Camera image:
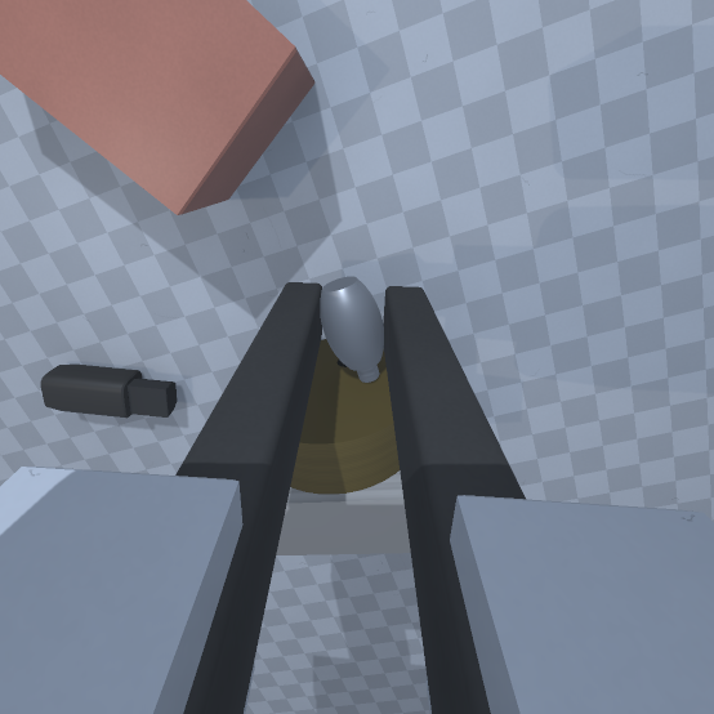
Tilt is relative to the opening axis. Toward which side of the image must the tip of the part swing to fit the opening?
Left
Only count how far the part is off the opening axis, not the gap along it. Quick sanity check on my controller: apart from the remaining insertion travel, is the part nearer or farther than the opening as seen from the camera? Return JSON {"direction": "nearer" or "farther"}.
{"direction": "nearer"}
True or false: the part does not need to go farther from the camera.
False
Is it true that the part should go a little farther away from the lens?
Yes
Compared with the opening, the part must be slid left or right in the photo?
Left
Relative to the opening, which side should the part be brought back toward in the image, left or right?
Left
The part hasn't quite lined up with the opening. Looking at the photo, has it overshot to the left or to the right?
It has overshot to the right.
